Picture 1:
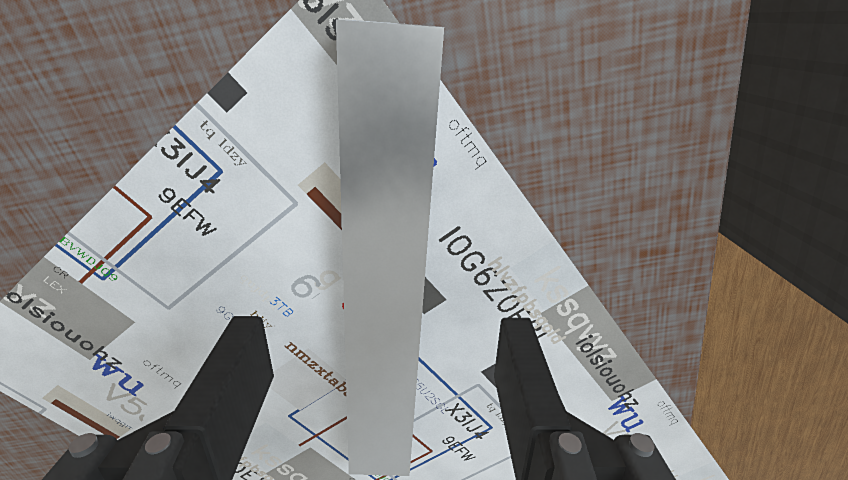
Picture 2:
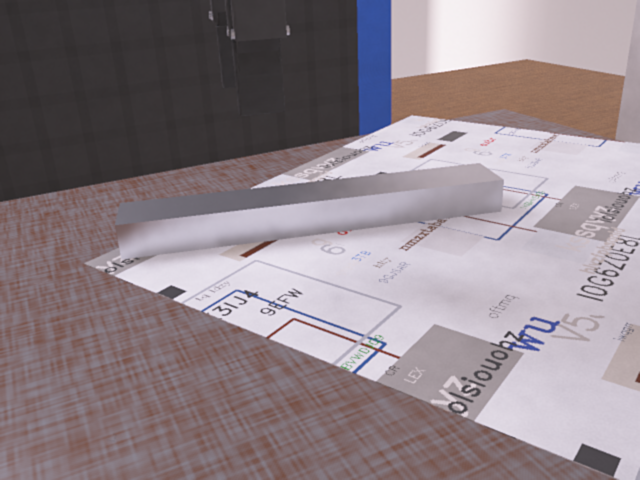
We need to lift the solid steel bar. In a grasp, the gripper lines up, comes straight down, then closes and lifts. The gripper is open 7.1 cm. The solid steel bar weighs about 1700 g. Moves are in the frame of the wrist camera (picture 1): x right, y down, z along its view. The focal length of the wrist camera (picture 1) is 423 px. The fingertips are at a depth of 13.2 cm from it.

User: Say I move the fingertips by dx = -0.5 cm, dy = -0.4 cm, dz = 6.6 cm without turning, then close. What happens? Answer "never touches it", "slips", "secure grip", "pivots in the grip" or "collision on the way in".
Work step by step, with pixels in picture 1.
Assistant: Open fingertips: (310, 302) and (462, 303)
Their height above the table: 2.6 cm
Way in: clear.
Between the pads: nothing. They close 0.3 cm short of it.
Answer: never touches it

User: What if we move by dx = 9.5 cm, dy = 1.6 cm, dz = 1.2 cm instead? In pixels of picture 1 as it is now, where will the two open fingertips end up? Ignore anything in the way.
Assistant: (561, 386) and (767, 387)

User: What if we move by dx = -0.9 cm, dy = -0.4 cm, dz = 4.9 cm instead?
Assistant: (290, 309) and (455, 309)
